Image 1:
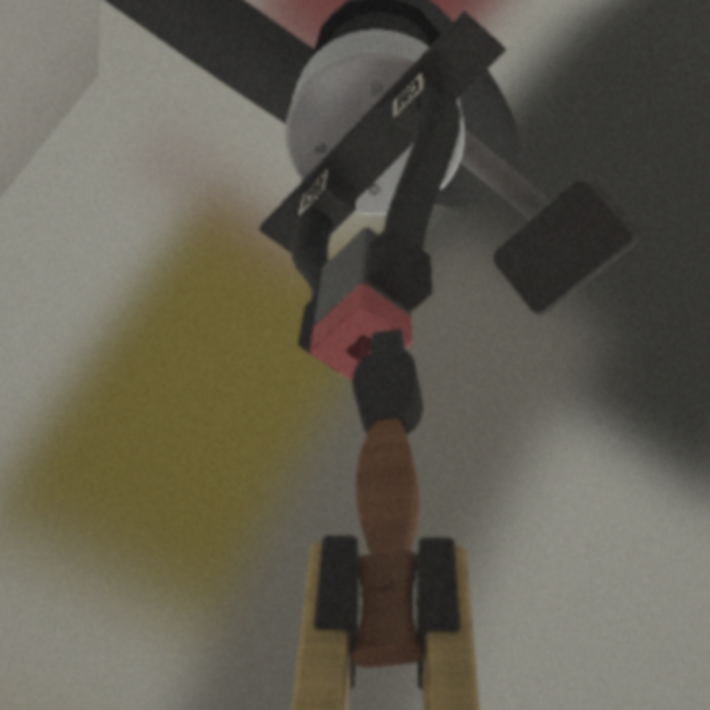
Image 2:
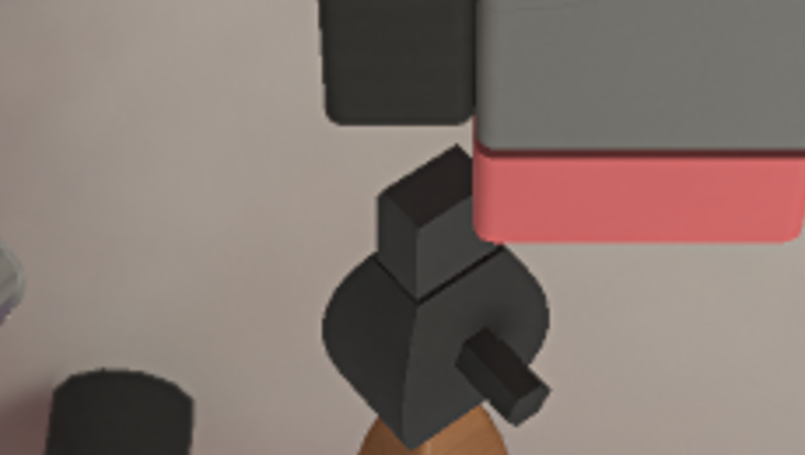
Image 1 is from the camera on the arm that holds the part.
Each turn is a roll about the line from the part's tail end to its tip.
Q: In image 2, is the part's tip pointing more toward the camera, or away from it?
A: toward
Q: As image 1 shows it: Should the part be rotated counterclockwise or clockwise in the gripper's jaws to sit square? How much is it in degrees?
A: clockwise, 10.6°
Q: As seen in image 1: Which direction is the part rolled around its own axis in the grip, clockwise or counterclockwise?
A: counterclockwise
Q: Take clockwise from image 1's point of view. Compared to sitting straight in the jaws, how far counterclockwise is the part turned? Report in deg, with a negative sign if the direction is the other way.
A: 10.6
